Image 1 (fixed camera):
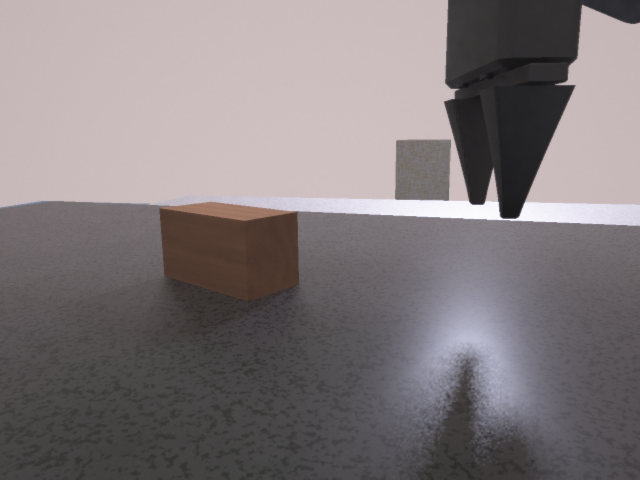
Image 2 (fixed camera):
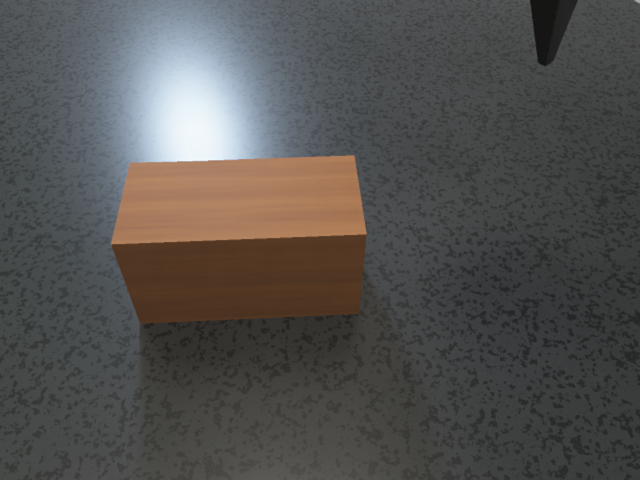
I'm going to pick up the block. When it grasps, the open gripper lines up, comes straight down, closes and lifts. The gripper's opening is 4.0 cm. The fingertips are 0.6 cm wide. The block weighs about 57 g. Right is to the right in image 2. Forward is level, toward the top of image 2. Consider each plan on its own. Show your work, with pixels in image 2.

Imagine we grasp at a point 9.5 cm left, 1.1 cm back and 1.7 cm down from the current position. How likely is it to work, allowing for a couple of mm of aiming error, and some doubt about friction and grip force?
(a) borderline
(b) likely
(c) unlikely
Open fingertips: (291, 118) and (369, 169)
Their height above the table: 2.6 cm
Way in: clear.
Between the pads: nothing. They close 0.8 cm to the side of it.
Answer: c

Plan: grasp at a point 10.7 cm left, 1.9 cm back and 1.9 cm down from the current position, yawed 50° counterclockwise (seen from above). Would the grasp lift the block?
Open fingertips: (240, 162) and (353, 157)
Their height above the table: 2.5 cm
Way in: clear.
Between the pads: nothing. They close 1.2 cm to the side of it.
Answer: No
